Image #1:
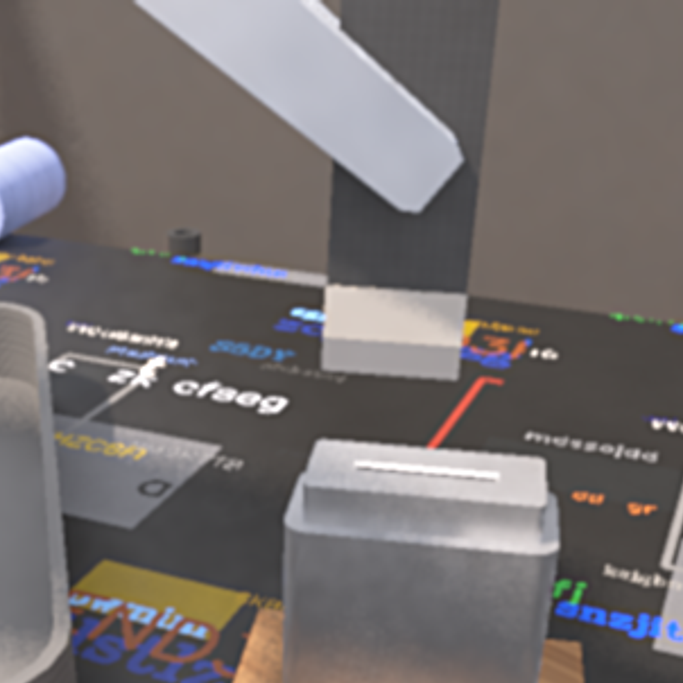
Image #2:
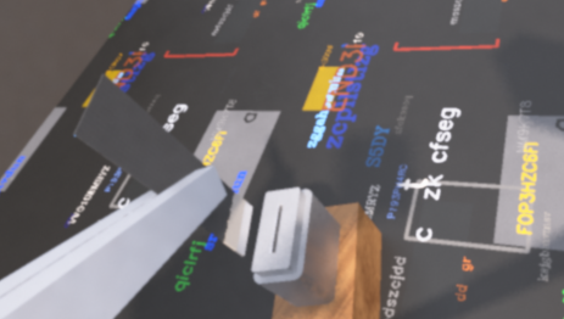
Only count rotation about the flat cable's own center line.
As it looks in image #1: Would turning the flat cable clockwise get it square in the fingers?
no
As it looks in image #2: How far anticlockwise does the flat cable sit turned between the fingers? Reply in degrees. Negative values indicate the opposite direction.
-4
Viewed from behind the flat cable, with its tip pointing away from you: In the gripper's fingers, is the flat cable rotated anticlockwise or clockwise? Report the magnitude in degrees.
4 deg clockwise
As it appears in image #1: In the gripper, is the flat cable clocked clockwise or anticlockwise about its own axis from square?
clockwise
